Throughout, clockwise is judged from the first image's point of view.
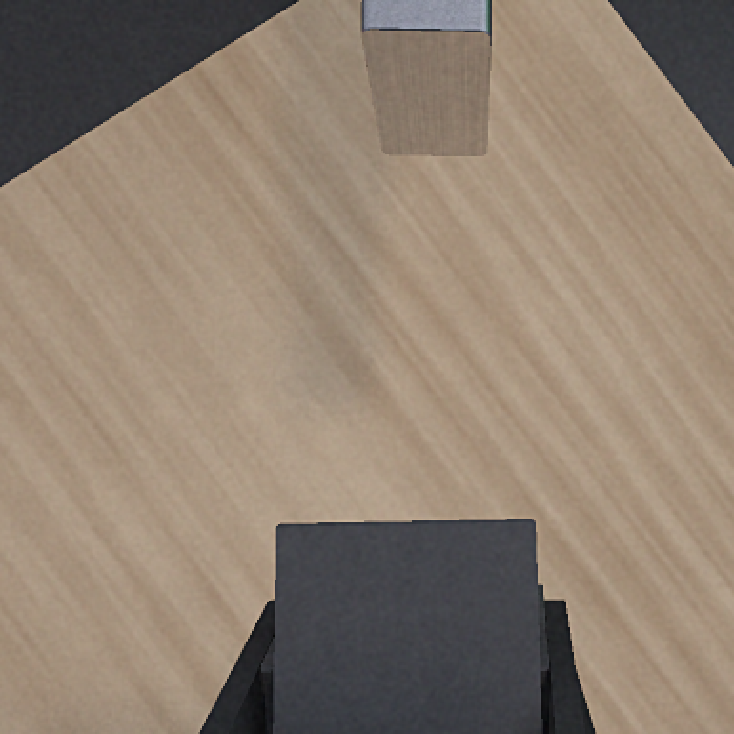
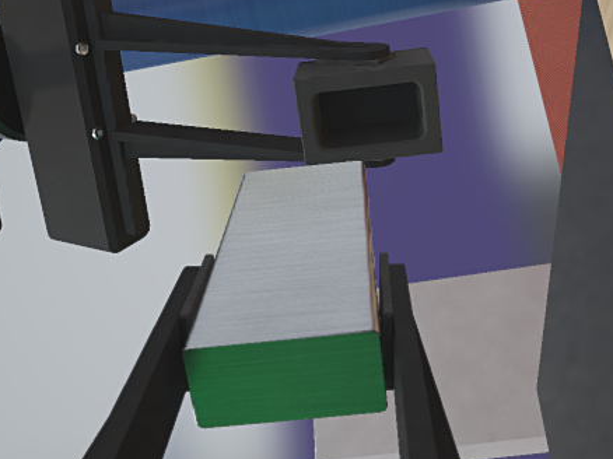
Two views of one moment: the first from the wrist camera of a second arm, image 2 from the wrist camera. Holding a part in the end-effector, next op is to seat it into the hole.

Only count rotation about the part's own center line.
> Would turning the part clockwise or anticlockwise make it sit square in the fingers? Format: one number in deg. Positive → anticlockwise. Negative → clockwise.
+5
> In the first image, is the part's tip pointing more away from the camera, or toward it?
toward
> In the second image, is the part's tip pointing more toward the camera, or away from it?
away
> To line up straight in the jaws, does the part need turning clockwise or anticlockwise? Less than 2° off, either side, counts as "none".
anticlockwise
